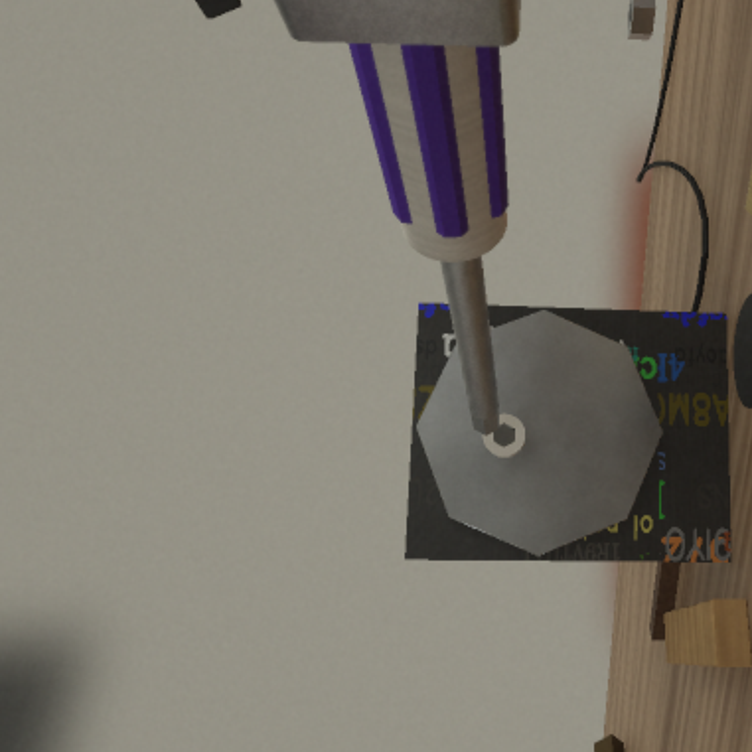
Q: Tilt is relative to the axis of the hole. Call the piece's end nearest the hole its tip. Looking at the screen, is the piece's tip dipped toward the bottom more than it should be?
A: Yes
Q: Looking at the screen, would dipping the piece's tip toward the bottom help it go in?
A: No
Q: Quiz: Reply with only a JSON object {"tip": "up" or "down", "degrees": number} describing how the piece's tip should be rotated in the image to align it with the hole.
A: {"tip": "up", "degrees": 21}
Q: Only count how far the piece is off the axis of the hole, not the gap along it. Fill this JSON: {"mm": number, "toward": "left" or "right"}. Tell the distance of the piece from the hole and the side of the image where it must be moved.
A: {"mm": 3, "toward": "right"}
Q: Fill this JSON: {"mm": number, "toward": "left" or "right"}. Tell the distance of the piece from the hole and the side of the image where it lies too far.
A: {"mm": 3, "toward": "left"}
